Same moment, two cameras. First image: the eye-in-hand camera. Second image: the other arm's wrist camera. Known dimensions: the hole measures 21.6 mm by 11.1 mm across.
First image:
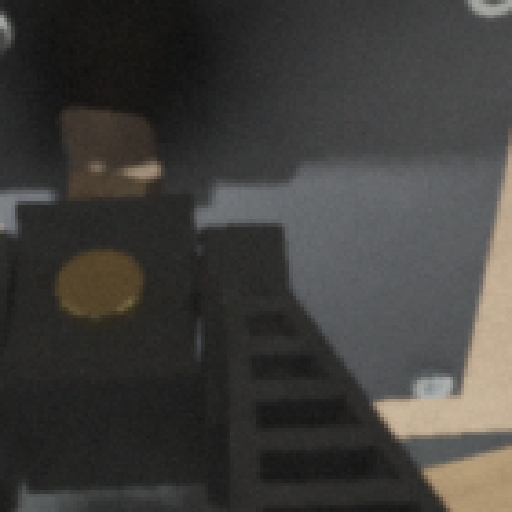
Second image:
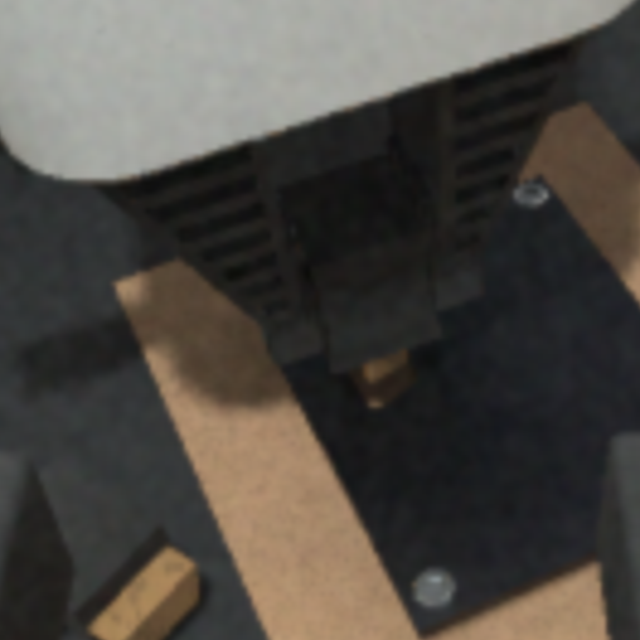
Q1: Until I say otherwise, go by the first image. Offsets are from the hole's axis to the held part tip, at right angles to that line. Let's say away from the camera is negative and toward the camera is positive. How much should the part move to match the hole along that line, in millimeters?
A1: +2 mm

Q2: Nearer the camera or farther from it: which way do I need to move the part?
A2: Nearer the camera.

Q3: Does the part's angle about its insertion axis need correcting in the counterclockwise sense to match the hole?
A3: Yes.

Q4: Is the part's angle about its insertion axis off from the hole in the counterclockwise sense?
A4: No.
